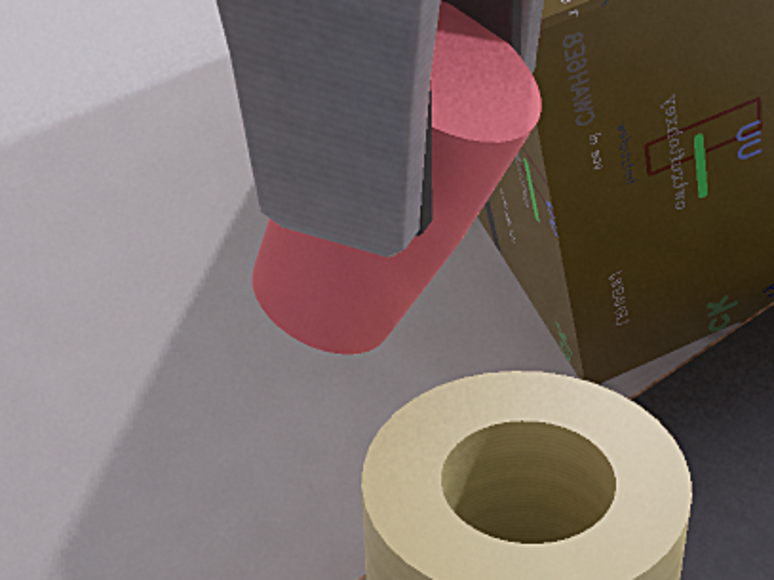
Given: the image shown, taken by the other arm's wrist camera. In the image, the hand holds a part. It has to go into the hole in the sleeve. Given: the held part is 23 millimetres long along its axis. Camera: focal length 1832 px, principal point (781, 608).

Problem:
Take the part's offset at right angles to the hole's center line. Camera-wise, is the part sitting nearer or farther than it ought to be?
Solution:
farther
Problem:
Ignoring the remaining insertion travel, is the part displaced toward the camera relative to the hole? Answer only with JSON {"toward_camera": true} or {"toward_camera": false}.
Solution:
{"toward_camera": false}
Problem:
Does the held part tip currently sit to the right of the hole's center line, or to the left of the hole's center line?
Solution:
Left
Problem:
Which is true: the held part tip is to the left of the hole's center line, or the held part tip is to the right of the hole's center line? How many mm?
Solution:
Left, 15 mm
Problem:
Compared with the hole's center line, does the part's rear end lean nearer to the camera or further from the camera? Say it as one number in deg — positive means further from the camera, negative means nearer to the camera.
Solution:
-4
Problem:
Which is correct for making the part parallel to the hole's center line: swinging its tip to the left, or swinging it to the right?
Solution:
Right
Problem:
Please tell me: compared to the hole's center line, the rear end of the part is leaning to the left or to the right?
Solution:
Right
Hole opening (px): (529, 480)
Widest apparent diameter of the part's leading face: 150 px
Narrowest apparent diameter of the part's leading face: 94 px
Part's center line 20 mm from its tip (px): (426, 100)
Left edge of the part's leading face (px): (251, 276)
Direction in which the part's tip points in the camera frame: [-0.51, 0.56, 0.65]
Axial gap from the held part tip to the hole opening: 13 mm
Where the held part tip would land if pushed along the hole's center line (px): (331, 429)
